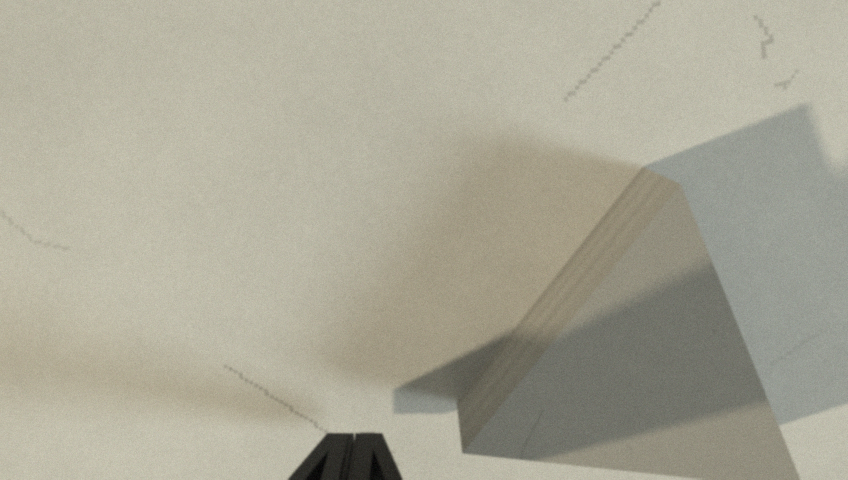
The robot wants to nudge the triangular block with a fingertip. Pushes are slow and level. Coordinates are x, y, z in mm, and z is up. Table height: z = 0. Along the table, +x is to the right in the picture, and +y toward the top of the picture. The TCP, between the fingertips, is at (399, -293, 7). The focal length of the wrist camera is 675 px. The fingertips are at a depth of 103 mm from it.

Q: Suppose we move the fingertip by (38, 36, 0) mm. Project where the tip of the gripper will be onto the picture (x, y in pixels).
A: (620, 212)

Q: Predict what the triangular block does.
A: It slides, and turns clockwise by about 10° (seen from above).
